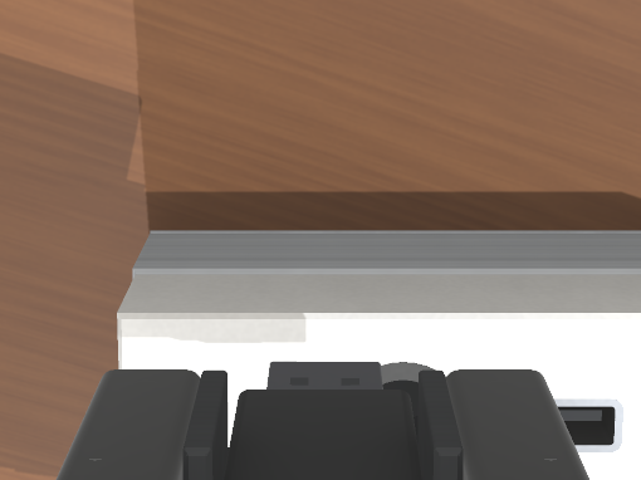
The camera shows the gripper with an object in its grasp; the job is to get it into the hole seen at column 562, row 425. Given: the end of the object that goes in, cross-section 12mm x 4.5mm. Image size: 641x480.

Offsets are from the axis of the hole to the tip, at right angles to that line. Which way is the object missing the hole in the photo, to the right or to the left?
It's missing it to the left.

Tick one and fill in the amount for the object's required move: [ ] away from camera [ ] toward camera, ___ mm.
Away from camera, 16.5 mm

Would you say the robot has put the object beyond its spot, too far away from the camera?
No

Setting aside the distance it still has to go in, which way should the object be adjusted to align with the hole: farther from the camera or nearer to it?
Farther
